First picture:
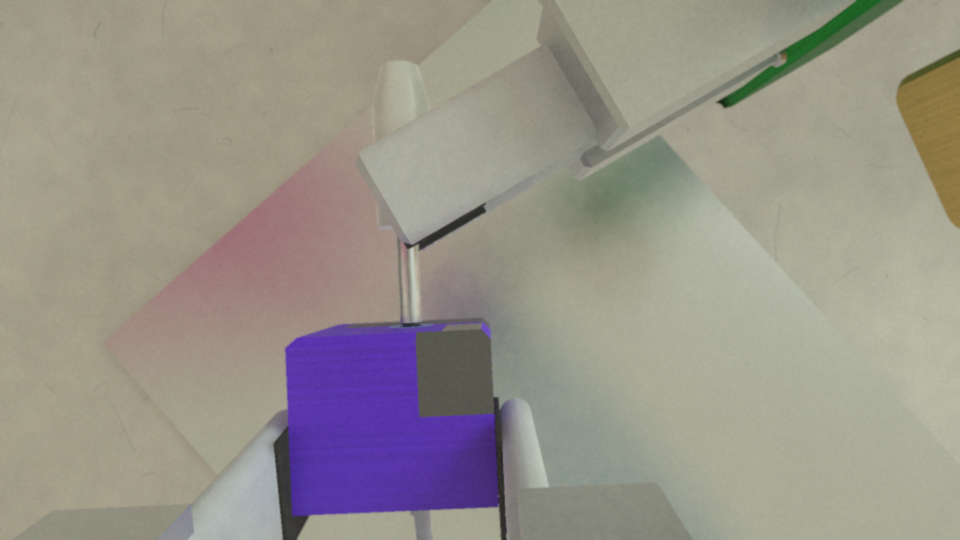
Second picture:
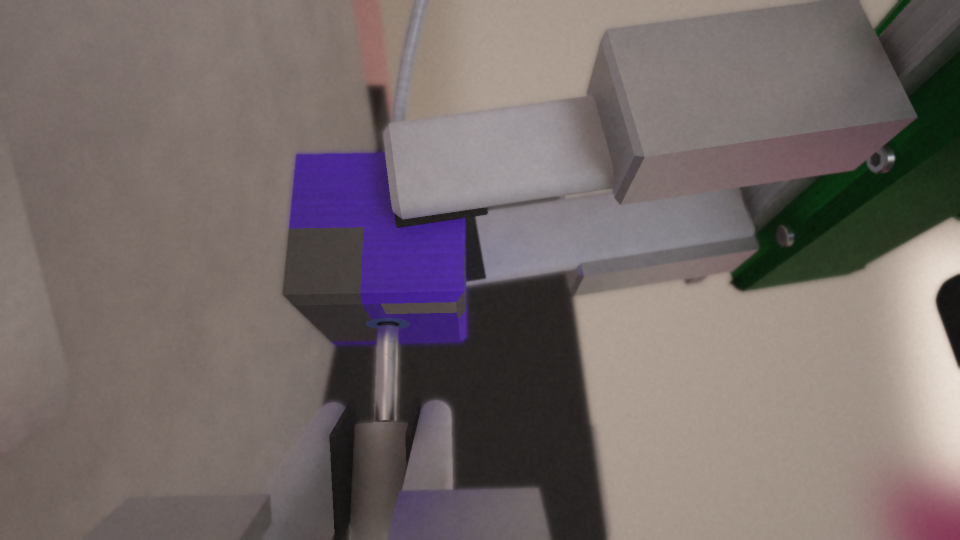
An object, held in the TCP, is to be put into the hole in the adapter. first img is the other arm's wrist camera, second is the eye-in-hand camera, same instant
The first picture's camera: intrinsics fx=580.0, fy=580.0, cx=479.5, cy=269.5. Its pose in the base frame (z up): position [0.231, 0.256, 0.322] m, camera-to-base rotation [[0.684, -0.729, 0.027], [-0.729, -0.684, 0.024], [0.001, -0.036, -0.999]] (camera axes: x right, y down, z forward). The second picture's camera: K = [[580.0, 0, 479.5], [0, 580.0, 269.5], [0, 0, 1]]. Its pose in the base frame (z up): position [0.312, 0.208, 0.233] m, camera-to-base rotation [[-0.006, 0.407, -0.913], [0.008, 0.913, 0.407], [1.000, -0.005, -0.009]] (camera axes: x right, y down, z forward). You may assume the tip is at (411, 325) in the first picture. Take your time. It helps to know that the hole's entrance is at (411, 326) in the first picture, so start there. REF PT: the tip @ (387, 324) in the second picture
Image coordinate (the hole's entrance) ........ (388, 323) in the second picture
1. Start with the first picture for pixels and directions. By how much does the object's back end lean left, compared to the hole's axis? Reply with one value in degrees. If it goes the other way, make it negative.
0
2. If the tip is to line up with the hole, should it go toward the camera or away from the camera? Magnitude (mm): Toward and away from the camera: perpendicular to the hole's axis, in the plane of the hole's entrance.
0.0 mm
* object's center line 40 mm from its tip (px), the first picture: (401, 106)
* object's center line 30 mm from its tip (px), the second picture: (382, 498)
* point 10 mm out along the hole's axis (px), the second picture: (386, 378)
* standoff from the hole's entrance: 0.2 mm
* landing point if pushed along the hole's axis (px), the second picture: (388, 323)
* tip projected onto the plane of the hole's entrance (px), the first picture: (411, 326)
